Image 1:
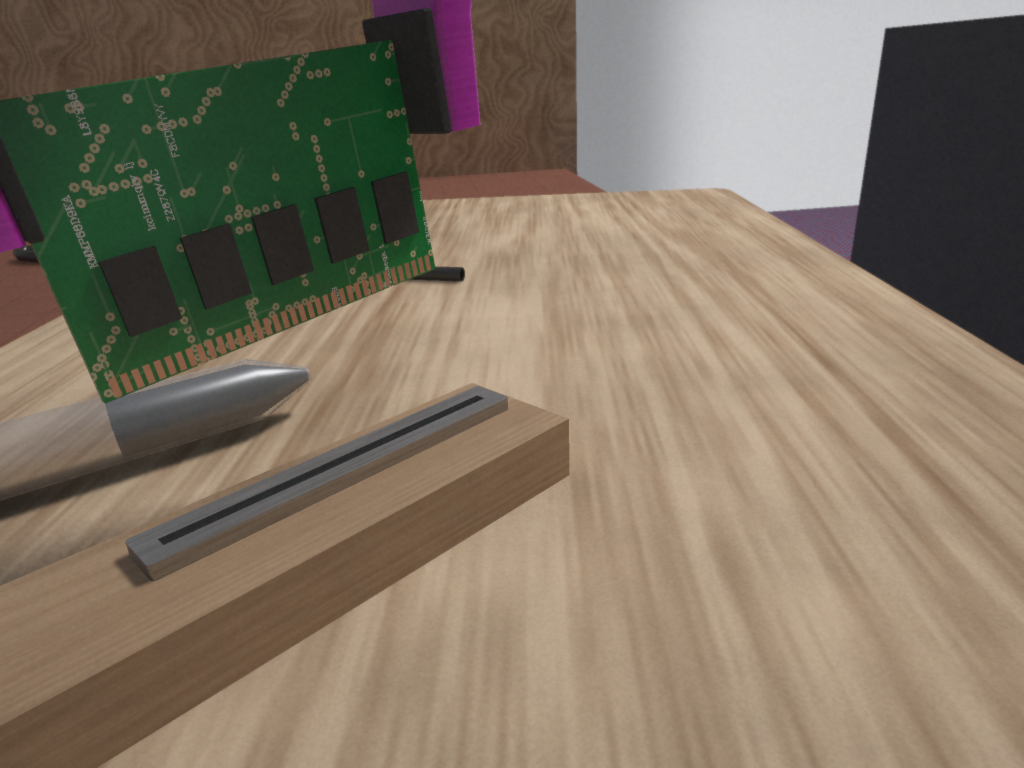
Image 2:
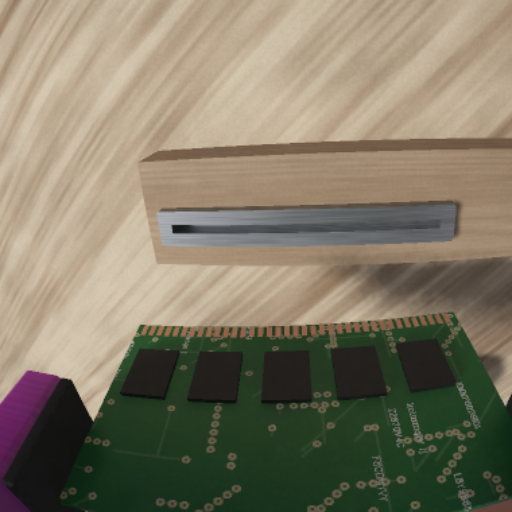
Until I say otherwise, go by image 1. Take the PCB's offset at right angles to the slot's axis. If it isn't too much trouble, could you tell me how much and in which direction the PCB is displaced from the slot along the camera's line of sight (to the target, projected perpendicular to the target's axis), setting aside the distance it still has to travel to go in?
12.4 mm away from the camera

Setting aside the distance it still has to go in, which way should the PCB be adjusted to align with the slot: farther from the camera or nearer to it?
Nearer

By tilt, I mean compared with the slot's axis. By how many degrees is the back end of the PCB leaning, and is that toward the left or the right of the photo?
5.9°, toward the left.

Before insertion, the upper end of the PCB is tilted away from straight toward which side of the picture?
Left

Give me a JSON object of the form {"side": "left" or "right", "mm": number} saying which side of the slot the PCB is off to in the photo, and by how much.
{"side": "left", "mm": 6.3}

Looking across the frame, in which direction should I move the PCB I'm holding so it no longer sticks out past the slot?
To the right.

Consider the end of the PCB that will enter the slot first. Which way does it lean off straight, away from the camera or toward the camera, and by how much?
Away from the camera, 1.7°

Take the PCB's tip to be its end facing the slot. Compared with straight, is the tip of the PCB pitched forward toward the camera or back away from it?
The tip is pitched back away from the camera.

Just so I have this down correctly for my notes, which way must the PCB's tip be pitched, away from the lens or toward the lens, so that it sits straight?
Toward
